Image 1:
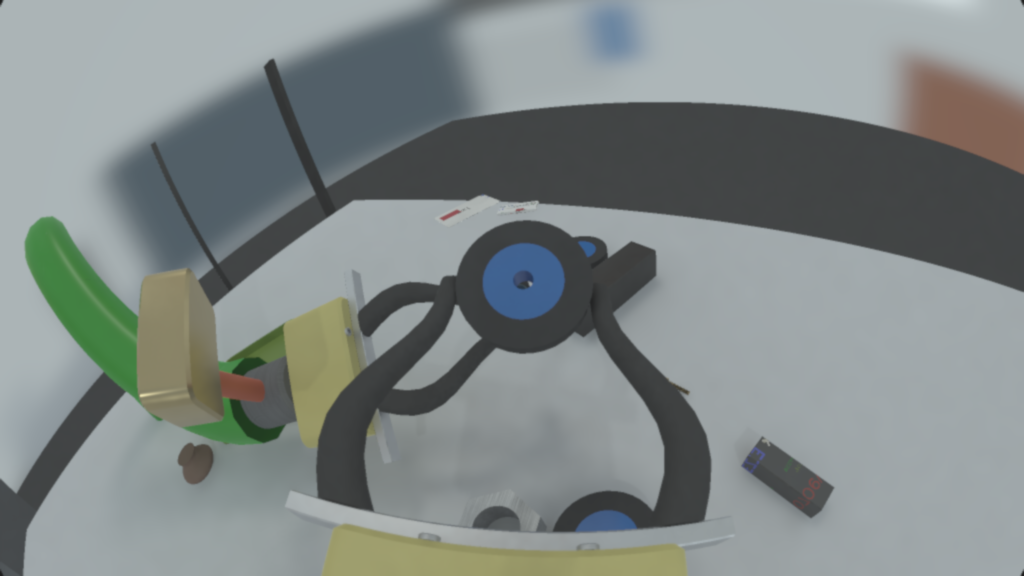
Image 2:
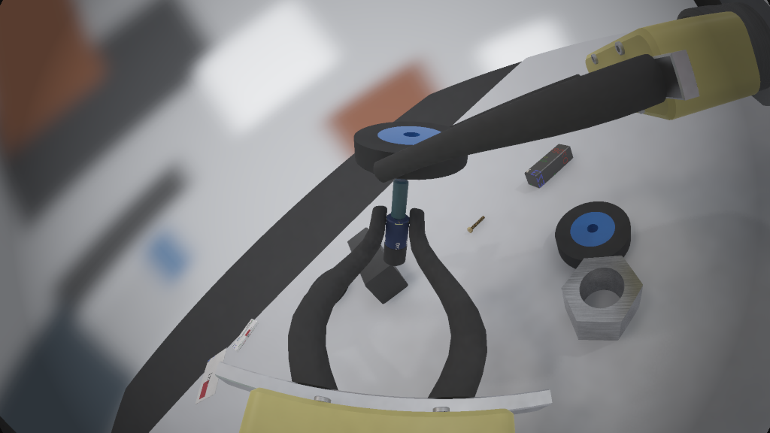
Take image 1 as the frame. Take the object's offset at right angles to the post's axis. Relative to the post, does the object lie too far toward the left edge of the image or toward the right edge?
It lies too far toward the right edge.
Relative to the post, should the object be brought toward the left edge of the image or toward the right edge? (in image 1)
It should be brought toward the left edge.
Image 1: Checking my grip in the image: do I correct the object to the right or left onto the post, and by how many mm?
Left, 2 mm
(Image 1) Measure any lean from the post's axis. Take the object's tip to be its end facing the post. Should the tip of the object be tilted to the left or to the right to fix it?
The tip should be tilted to the left.
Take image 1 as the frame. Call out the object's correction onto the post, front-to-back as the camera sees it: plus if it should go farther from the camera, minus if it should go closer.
+3 mm
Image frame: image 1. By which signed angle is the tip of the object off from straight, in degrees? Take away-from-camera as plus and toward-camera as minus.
-2°
